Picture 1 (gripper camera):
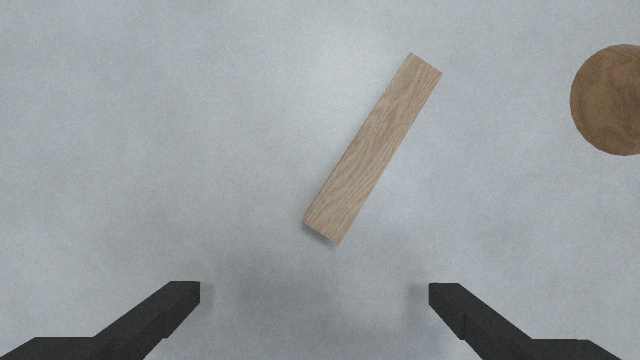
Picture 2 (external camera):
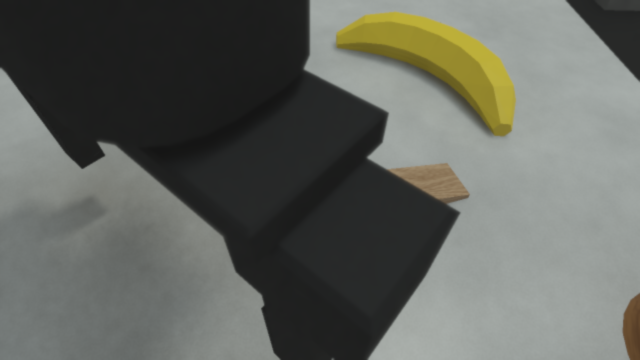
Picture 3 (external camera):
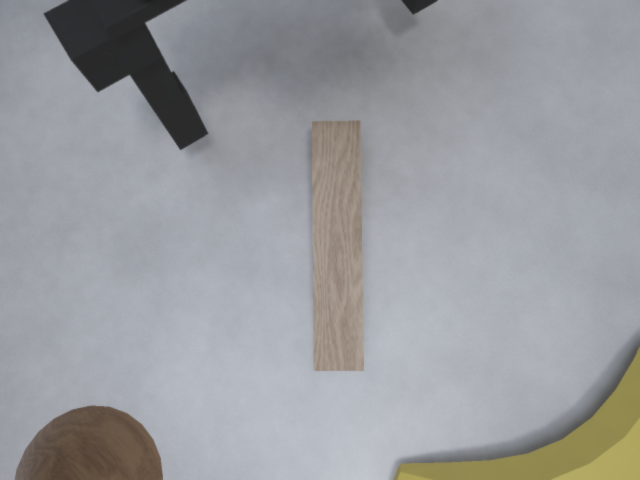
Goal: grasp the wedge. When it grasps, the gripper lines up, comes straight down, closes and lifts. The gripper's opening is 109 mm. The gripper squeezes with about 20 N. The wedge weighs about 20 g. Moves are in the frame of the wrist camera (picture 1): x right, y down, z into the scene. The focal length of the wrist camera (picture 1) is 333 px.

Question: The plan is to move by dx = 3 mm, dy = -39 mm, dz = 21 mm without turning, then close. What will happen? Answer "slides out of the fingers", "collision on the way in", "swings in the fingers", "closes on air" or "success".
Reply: success
